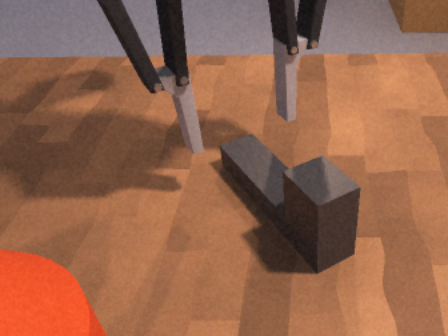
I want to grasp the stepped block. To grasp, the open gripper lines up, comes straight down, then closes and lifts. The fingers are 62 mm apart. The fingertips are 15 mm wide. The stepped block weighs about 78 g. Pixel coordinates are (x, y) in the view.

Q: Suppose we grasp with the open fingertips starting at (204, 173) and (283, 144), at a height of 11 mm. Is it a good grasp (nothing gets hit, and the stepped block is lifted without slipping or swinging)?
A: Yes.
